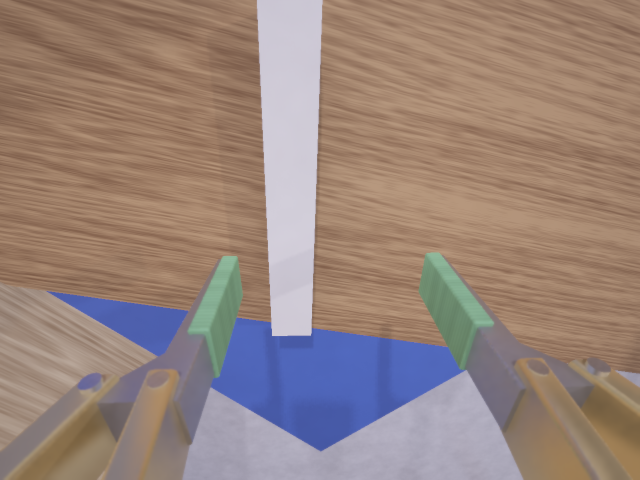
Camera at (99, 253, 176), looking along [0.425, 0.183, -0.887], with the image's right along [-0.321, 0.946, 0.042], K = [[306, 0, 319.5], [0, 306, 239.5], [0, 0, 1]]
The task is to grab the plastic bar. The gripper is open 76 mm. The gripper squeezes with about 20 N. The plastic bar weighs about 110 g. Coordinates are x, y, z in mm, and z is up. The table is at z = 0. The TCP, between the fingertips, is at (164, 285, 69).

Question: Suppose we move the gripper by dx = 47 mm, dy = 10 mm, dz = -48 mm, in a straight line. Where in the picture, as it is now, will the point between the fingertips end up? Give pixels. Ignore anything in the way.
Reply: (316, 295)

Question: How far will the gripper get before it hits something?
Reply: All the way

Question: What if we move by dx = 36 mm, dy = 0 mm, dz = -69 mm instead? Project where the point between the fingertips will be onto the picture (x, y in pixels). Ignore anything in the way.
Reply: (305, 260)

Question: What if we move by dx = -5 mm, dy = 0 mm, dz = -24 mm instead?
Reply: (331, 239)

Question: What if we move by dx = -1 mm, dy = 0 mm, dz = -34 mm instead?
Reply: (327, 236)

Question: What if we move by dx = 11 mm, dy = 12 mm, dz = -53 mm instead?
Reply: (337, 245)

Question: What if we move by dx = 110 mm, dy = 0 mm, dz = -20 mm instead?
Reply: (270, 395)

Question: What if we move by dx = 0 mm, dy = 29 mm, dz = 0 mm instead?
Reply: (394, 290)

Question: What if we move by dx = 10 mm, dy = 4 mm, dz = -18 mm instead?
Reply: (330, 272)

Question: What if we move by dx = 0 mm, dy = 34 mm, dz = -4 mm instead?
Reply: (401, 288)
